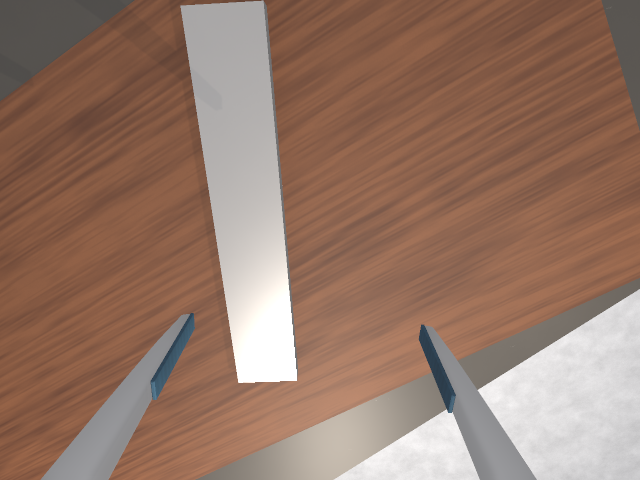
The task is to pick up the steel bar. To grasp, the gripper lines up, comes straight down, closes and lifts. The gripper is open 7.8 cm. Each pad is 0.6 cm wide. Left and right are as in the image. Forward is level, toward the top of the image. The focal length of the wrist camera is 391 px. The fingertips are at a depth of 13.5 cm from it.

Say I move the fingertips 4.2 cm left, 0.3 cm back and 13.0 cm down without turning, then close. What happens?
It's held firmly, and lifts cleanly.
